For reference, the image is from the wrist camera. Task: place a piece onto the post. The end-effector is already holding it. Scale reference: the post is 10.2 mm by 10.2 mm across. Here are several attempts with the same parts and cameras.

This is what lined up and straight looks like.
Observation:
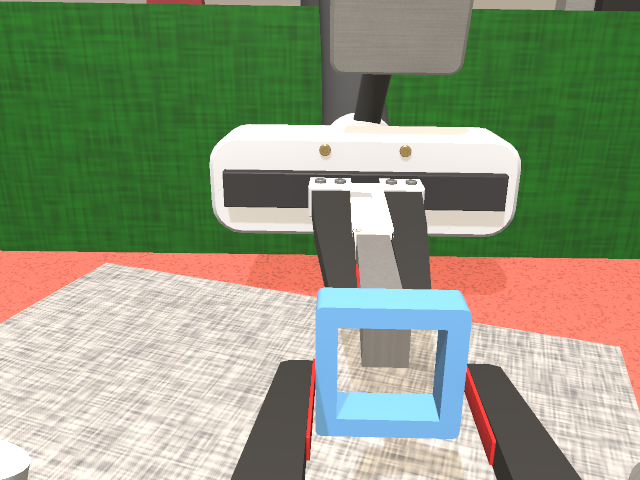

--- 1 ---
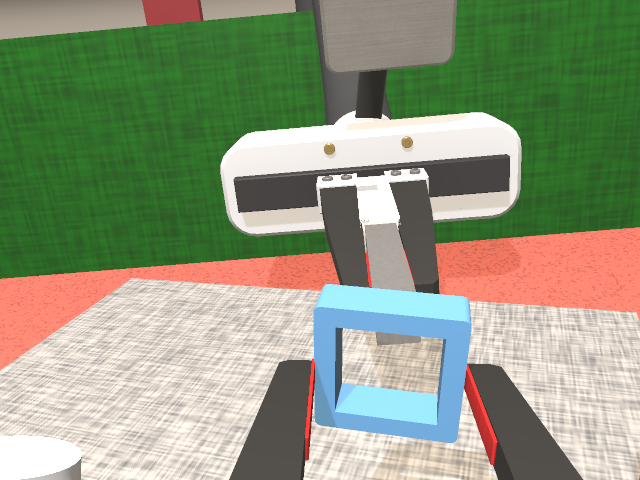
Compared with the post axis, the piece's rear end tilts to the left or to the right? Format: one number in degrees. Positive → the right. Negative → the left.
-10.1
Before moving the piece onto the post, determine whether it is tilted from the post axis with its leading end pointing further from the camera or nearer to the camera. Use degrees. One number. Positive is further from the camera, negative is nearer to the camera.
-3.3
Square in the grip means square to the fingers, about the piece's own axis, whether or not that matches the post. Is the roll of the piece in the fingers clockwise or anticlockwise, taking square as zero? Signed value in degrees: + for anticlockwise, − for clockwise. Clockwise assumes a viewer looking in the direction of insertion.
0.4
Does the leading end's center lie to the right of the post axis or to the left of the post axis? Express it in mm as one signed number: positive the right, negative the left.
-2
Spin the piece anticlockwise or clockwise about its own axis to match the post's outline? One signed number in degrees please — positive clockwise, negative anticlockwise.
-5.8
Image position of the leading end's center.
(391,349)
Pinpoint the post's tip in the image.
(397,324)
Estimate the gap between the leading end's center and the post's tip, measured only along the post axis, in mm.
11
